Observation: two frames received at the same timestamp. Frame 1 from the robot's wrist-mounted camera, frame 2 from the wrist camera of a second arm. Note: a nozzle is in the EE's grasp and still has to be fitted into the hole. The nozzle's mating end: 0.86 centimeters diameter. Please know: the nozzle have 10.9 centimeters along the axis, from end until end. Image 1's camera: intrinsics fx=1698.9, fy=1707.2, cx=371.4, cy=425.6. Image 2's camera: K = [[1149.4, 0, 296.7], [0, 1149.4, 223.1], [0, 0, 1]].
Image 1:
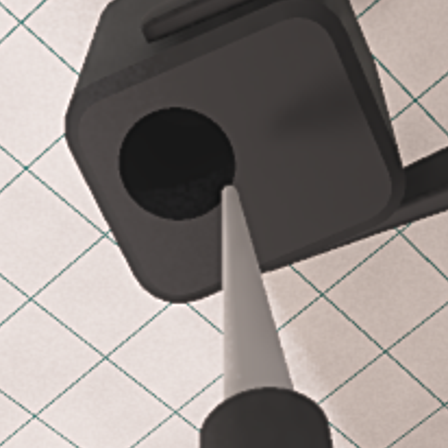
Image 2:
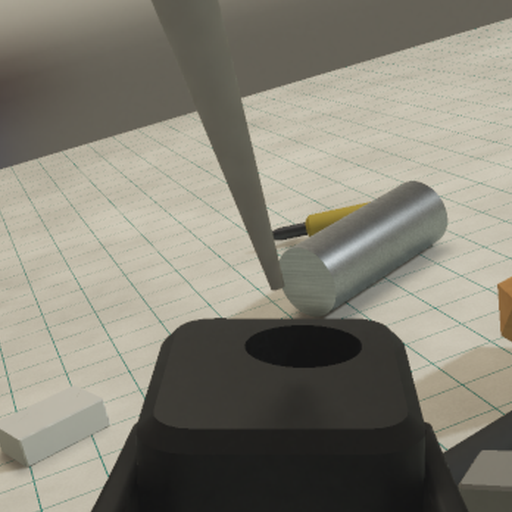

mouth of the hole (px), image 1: (177,164)
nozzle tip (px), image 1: (229,191)
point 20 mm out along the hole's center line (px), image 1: (170,215)
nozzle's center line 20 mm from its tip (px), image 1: (243,290)
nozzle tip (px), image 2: (278,287)
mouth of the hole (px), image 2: (303,345)
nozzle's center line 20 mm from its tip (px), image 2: (227,130)
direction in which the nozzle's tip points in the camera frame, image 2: [0.29, 0.93, 0.22]
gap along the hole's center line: 9.8 mm
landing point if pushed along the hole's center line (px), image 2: (278,363)
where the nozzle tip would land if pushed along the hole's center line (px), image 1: (230,167)
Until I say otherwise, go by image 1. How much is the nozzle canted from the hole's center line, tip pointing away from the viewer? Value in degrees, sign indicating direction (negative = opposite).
-16
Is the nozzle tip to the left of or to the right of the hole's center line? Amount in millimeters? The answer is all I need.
6.9 mm right
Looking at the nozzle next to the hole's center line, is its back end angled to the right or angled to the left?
right
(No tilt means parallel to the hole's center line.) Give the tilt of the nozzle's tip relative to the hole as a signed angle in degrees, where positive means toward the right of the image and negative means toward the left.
-7°
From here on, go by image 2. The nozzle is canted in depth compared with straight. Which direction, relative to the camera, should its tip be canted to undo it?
Away from the camera
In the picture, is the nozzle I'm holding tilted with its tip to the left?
No
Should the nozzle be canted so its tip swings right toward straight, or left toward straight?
Left
